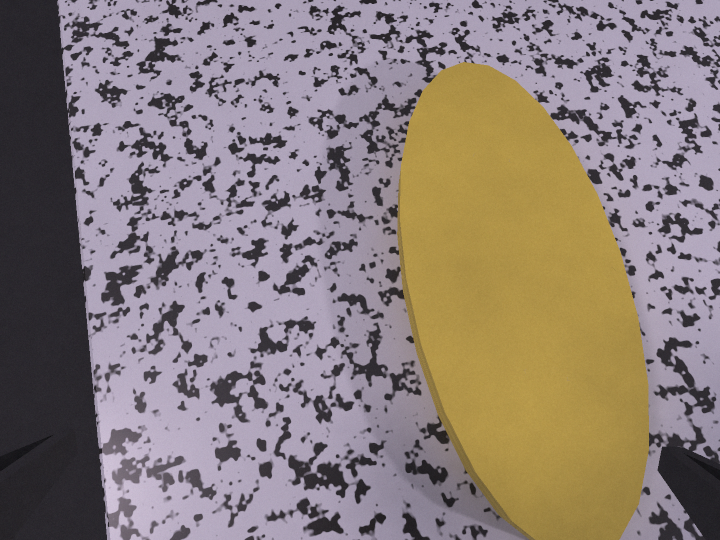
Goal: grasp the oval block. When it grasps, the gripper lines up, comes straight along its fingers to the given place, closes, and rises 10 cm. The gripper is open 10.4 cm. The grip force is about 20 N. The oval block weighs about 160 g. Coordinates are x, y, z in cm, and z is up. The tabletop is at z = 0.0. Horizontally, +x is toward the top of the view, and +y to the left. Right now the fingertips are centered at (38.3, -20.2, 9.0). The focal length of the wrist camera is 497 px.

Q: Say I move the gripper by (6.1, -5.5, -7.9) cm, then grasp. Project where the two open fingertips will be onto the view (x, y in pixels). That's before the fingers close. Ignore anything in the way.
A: (371, 273) and (653, 279)

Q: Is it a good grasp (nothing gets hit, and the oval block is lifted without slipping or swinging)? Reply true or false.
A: true
